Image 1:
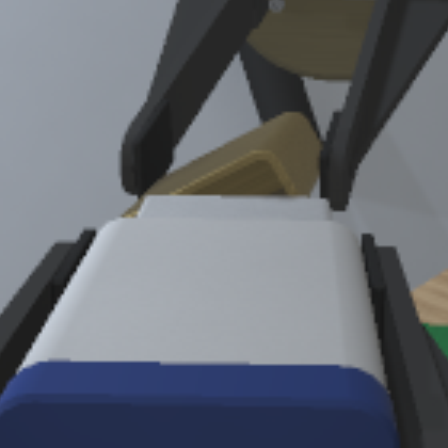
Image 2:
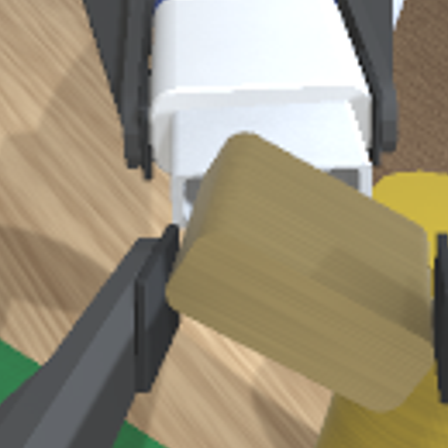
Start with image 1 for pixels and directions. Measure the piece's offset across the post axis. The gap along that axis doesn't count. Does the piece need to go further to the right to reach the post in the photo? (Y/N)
Y
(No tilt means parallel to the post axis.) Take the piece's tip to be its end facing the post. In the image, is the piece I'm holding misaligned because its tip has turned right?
No
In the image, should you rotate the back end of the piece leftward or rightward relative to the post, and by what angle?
Leftward, 10°
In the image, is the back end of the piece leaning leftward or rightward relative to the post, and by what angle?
Rightward, 10°
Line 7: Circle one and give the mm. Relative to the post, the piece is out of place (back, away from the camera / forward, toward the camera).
Back, away from the camera, 2 mm
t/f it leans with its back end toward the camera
true
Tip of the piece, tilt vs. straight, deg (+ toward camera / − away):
-4°
